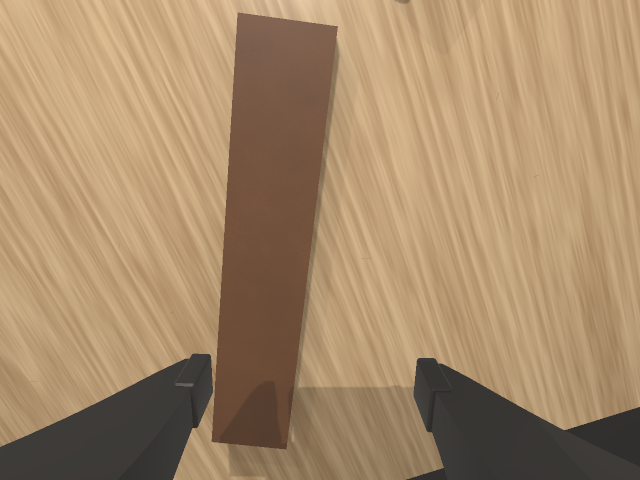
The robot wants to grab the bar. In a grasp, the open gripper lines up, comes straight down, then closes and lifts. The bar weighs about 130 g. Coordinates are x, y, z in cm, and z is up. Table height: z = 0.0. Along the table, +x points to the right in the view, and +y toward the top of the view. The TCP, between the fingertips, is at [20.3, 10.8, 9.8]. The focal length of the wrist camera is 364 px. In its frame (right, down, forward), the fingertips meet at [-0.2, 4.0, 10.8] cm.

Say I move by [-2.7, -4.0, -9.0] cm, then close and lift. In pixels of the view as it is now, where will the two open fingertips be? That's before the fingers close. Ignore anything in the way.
[215, 339] and [322, 341]

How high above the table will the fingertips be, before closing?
0.8 cm

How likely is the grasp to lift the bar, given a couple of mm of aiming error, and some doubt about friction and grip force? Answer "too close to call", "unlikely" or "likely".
likely

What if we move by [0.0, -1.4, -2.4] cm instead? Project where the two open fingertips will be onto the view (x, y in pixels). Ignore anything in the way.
[233, 369] and [395, 372]

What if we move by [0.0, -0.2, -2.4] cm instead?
[231, 337] and [397, 340]

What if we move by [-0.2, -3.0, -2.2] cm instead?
[230, 408] and [390, 411]

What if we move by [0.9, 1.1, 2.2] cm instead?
[219, 390] and [479, 395]
